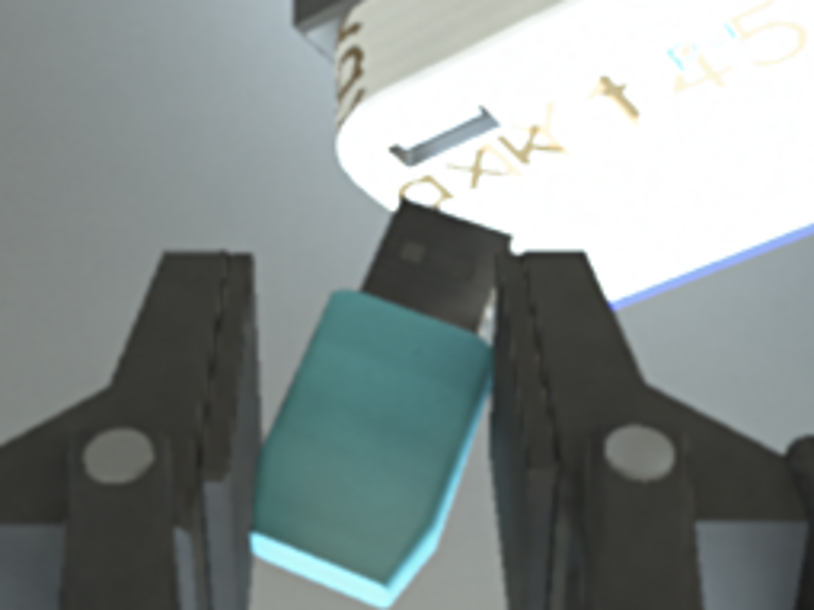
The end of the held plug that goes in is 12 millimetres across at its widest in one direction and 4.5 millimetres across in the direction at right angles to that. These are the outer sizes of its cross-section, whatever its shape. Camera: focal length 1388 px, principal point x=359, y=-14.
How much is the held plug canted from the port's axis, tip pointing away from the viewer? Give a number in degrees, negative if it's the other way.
-4

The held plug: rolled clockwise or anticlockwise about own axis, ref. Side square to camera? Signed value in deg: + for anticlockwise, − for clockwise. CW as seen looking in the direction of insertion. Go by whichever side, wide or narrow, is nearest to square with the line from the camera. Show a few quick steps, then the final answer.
Across its tip, its midline runs from x=400, y=204 to x=515, y=243
Square to the camera, that would run from x=400, y=200 to x=514, y=247
So it's rolled about 8° anticlockwise
=> +8

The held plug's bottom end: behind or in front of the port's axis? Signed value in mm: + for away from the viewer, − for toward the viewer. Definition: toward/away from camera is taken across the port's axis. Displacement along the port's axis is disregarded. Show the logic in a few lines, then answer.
Tip at x=457, y=223, port at x=443, y=137
Gap along the axis ≈ 14.4 mm
Pushed straight in, it lands at x=445, y=112
Its miss has a component of 24.6 px toward the viewer
Scale that way ≈ 6.02 px/mm
Offset = 24.6 / 6.02 = 4.1 mm
=> -4.1

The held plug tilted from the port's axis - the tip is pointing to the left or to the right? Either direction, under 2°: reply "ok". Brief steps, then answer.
Tip at x=457, y=223
30 mm back along its center line: x=342, y=512
If it were straight, that would be at x=488, y=521
The difference has a component of 146.6 px to the left
At about 11.86 px/mm, that's 146.6 / 11.86 = 12.4 mm
Its rear end leans asin(12.4 / 30) = 24° that way, so its tip points to the right
=> Right

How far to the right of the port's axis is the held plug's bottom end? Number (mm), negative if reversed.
+0.5

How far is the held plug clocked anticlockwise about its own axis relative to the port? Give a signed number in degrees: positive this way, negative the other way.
-36

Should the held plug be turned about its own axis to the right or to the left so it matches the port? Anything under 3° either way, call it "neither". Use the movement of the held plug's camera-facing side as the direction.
Left

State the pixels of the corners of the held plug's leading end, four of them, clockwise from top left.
x=400, y=192, x=517, y=232, x=513, y=255, x=399, y=215

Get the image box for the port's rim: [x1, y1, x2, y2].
[381, 100, 506, 171]

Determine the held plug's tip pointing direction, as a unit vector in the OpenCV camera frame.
[0.37, -0.72, 0.58]

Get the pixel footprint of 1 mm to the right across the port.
9.3

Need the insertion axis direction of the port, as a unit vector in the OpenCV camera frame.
[-0.04, -0.70, 0.71]
